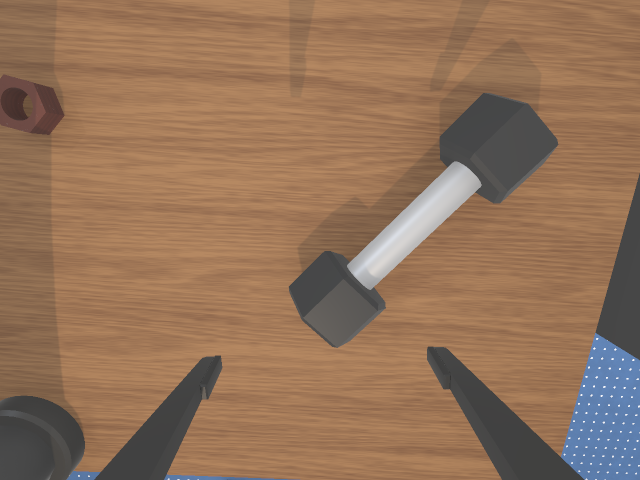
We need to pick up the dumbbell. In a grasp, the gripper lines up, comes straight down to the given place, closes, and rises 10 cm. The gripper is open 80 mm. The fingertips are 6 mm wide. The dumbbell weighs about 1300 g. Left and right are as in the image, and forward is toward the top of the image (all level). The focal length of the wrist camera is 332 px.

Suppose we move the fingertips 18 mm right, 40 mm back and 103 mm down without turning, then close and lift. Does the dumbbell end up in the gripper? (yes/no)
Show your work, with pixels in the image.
Open fingertips: [290, 327] and [401, 322]
Their height above the table: 31 mm
Way in: clear.
The fingers overlap it by 22 mm from their tips.
They meet a corner or a slope.
That's too steep for friction to hold.
Answer: no

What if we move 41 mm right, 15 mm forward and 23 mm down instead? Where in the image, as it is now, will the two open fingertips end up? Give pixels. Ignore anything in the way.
[326, 300] and [504, 293]

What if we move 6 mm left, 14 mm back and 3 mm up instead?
[206, 398] and [411, 389]

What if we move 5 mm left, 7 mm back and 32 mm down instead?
[230, 335] and [393, 328]

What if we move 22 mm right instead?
[279, 361] and [483, 352]
